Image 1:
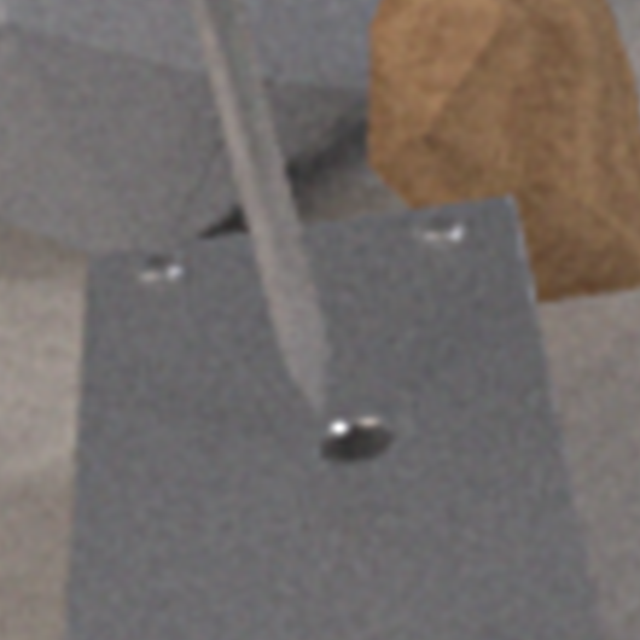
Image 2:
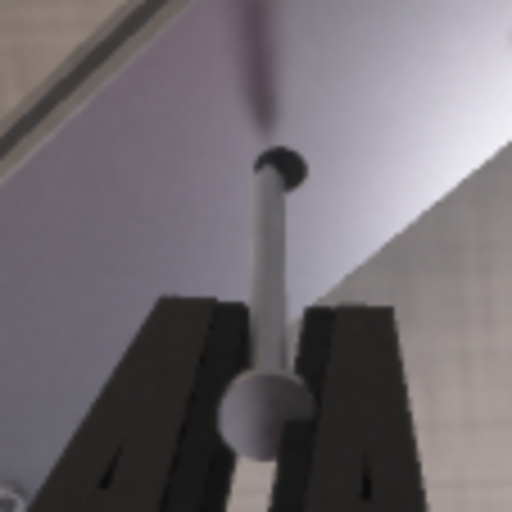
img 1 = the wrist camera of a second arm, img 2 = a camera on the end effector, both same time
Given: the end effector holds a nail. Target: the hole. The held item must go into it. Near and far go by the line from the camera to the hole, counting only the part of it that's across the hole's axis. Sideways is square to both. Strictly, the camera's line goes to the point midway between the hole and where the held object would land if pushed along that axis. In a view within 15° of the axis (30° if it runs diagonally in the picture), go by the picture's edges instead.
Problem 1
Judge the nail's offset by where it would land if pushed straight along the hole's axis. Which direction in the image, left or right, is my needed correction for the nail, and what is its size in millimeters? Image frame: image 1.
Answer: Right, 2 mm

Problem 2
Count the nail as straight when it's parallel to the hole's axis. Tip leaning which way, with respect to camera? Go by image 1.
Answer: Toward the camera.

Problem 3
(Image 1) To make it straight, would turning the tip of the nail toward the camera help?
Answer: No

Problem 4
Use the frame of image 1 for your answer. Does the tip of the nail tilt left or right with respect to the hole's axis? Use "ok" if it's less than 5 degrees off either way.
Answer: ok
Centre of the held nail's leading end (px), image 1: (322, 416)
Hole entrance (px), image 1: (357, 441)
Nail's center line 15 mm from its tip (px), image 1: (264, 189)
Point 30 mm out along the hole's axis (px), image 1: (259, 5)
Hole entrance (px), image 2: (280, 170)
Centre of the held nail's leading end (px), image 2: (268, 166)
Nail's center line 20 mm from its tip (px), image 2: (267, 252)
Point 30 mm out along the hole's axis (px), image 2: (236, 369)
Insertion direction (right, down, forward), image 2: [0.01, -0.43, 0.90]
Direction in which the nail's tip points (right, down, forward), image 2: [-0.12, -0.26, 0.96]
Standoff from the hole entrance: 0.2 cm
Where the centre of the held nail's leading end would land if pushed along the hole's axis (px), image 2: (270, 155)
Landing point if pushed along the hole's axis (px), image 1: (328, 442)

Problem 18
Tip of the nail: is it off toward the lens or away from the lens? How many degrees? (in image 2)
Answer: Away from the lens, 12°

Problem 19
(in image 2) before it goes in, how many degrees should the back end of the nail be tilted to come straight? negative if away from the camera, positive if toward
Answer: -12°

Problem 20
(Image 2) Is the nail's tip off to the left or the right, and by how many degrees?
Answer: The left, 5°

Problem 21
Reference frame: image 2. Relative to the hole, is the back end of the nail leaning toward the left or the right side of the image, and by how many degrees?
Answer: Toward the right side, 5 degrees

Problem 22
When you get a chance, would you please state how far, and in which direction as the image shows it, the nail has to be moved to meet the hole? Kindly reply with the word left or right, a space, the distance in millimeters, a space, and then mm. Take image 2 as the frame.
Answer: right 1 mm

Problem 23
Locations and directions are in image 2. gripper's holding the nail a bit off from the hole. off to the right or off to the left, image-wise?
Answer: to the left
